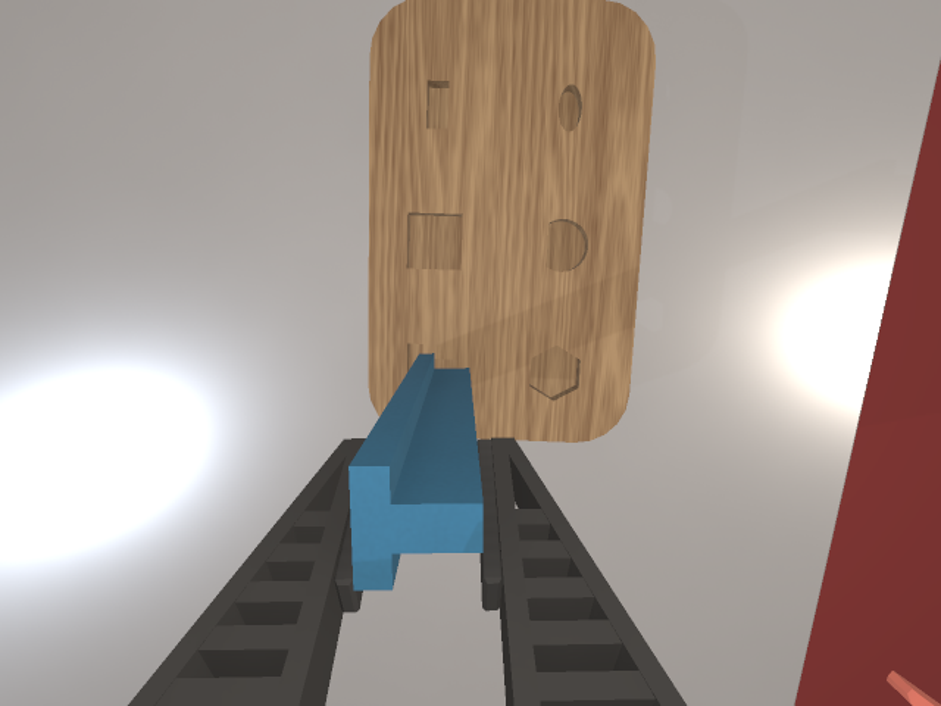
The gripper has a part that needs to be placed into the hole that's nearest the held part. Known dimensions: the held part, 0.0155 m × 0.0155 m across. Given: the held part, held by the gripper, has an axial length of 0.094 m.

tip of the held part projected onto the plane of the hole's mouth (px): (445, 375)
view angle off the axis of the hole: 11.4°
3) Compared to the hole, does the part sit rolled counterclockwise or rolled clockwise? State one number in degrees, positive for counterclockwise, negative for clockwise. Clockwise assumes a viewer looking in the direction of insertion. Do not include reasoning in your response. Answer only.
2.0
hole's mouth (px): (431, 368)
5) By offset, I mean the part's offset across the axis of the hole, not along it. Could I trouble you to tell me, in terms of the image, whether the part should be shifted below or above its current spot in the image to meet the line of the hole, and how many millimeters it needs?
Above, 2.2 mm
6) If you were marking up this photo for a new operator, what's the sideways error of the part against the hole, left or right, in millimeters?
Right, 4.5 mm
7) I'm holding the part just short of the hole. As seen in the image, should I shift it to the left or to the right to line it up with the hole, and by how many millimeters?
To the left, 4.5 mm
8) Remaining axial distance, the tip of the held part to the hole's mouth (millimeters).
Hard to tell from nearly end-on: about 0 to 16 mm. A side view would settle it.
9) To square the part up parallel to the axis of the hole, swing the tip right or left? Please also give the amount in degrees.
2.6° right
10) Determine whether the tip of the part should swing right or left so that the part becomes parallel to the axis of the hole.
right
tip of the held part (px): (444, 377)
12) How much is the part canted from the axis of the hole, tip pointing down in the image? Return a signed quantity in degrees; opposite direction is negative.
-0.2
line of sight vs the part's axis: 11.1°
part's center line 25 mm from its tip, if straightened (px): (437, 395)
